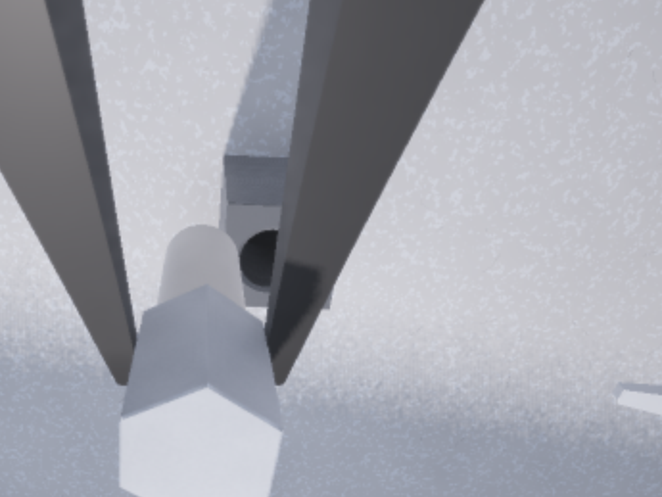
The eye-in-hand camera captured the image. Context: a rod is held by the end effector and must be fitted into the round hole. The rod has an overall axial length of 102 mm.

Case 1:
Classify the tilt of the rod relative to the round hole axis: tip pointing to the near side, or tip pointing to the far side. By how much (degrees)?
3 deg to the far side

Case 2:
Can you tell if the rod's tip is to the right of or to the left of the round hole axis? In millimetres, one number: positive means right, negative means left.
-25

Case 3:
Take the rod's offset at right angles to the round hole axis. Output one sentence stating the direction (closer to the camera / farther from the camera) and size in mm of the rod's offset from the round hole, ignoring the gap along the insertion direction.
The rod is 19 mm closer to the camera.

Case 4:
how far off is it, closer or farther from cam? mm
closer, 19 mm
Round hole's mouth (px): (270, 261)
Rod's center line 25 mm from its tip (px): (201, 289)
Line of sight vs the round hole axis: 24 deg
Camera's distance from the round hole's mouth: 23.0 cm
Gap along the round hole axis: 36 mm
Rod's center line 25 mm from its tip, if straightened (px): (200, 293)
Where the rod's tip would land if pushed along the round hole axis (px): (202, 222)
